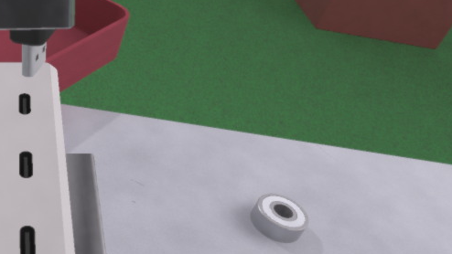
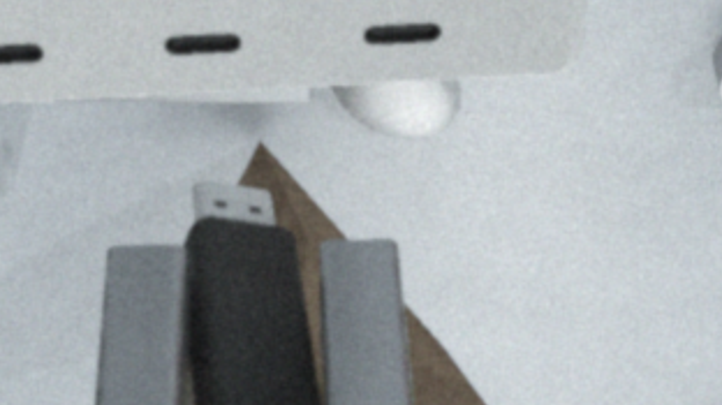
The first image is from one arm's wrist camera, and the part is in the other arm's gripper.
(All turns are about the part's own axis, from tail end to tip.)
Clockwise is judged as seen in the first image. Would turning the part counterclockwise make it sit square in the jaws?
Yes

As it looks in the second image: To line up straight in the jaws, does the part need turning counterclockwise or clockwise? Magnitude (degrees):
Counterclockwise, 20 degrees

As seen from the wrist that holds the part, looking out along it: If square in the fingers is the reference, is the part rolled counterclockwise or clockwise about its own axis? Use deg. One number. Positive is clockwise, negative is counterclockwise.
20

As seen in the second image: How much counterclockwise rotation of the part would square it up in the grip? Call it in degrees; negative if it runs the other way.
20
